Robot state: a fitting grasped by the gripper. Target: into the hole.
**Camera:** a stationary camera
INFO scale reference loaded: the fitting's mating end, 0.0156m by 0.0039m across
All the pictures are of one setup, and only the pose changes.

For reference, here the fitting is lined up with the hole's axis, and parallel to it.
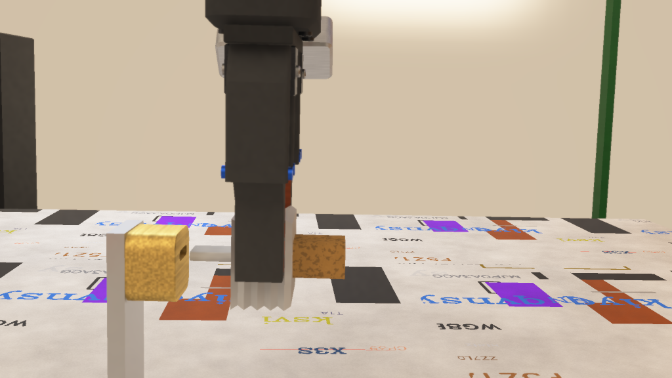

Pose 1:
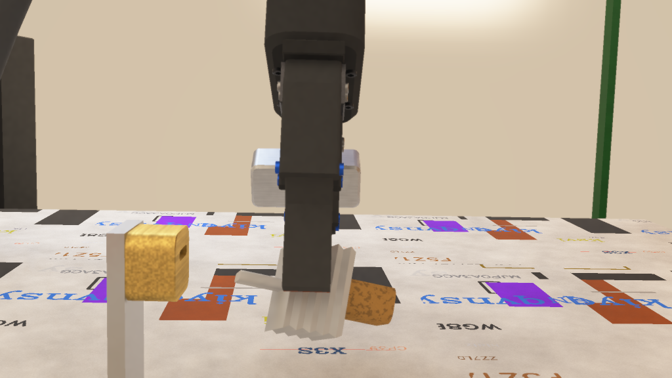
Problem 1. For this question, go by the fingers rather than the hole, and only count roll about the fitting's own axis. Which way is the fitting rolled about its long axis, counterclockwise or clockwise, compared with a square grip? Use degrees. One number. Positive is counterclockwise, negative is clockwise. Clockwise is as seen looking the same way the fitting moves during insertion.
2

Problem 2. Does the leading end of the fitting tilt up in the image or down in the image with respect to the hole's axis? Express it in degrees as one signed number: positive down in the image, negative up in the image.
-10

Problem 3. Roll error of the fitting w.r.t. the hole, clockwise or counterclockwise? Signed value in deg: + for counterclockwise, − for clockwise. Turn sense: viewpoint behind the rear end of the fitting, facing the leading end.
-21

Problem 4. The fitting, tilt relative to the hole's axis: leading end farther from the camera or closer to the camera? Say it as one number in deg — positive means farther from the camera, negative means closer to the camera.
-13

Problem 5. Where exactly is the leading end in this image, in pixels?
(237, 276)

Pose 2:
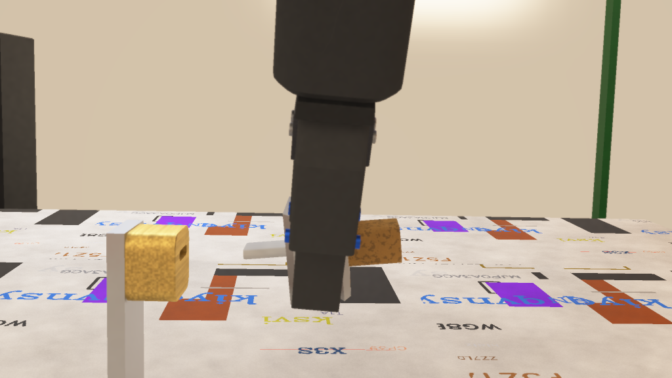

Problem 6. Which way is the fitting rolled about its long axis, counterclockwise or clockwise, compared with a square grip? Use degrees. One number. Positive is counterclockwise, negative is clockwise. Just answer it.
-25

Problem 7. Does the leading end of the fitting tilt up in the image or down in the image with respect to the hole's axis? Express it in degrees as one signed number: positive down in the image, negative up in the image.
6

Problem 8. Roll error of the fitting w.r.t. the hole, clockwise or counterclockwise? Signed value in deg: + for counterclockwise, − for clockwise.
2

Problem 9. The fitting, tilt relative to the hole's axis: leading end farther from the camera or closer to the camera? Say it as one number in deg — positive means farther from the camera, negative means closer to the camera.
2

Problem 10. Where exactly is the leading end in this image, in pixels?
(245, 251)

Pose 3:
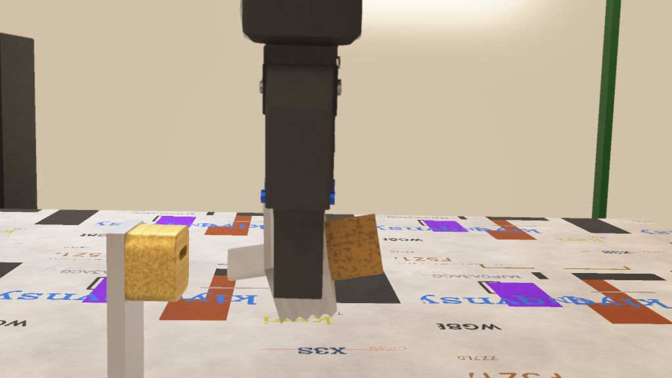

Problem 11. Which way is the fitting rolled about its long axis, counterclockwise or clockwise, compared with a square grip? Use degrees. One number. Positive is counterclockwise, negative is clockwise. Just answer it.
29

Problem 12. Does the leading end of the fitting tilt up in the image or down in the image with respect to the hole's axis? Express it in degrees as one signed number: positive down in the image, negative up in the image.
10

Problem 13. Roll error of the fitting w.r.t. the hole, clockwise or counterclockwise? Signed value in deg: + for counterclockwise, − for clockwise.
38

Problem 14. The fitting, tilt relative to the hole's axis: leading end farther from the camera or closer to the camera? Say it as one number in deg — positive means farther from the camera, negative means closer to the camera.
4

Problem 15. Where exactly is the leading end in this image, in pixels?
(228, 264)

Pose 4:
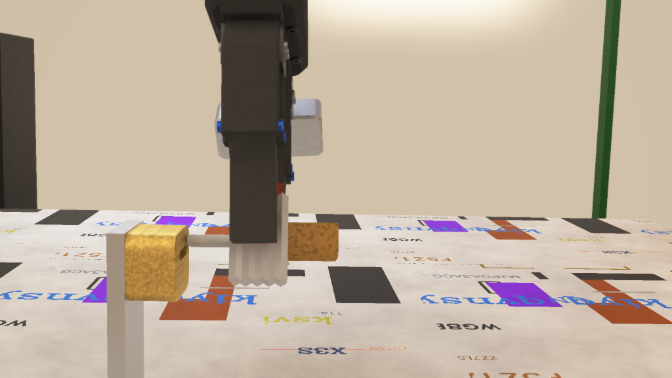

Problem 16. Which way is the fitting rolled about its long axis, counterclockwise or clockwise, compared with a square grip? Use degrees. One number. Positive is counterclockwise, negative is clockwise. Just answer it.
2

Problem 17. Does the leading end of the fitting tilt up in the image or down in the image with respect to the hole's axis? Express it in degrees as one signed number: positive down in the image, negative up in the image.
1

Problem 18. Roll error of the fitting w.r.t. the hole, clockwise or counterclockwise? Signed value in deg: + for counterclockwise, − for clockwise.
-18

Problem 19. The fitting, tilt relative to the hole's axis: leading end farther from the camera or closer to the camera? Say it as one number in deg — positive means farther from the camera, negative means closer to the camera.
-3

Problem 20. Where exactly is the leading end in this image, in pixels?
(189, 240)

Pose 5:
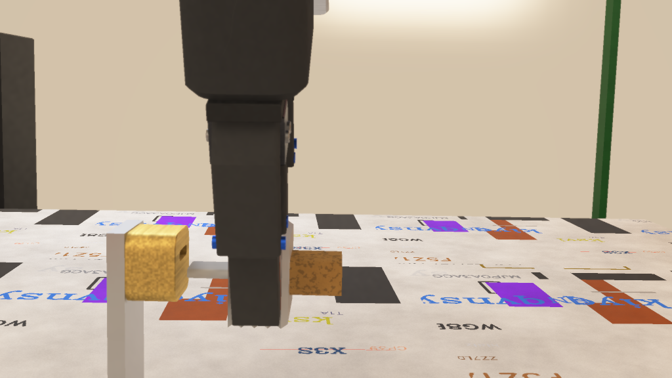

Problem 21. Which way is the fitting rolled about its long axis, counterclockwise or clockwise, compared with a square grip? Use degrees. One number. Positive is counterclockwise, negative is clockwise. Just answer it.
-18

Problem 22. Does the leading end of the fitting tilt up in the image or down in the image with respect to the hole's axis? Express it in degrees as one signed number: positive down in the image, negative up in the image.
0

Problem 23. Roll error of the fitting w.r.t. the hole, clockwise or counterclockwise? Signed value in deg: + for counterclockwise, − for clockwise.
1

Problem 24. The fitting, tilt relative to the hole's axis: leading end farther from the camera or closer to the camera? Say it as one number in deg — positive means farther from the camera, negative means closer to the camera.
0

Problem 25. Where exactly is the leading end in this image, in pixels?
(190, 269)

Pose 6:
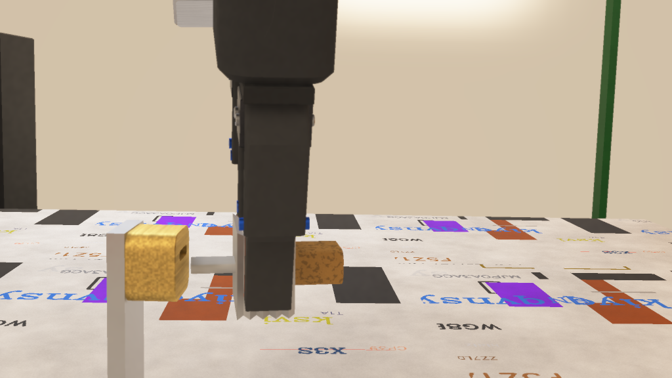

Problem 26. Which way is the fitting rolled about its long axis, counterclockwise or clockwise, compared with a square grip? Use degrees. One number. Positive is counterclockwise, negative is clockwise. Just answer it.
-13

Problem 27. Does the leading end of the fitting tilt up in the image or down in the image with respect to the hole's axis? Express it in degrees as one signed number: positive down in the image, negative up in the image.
3

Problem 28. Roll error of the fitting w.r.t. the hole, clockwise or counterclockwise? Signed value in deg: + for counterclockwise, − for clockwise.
2

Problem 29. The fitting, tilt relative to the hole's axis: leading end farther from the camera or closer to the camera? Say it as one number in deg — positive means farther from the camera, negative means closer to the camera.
-9

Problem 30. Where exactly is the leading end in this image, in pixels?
(190, 265)

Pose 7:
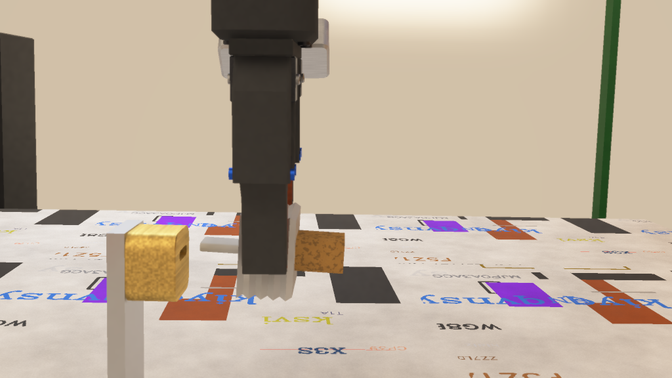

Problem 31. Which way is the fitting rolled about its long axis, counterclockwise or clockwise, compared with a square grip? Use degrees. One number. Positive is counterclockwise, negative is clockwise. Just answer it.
0

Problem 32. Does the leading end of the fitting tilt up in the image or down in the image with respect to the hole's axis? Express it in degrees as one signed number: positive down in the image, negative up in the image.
-2

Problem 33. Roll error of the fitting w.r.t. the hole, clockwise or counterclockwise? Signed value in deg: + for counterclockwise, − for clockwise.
1

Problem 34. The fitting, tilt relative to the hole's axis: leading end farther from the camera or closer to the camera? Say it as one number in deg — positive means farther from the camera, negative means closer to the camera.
0

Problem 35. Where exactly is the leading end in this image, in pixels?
(202, 243)
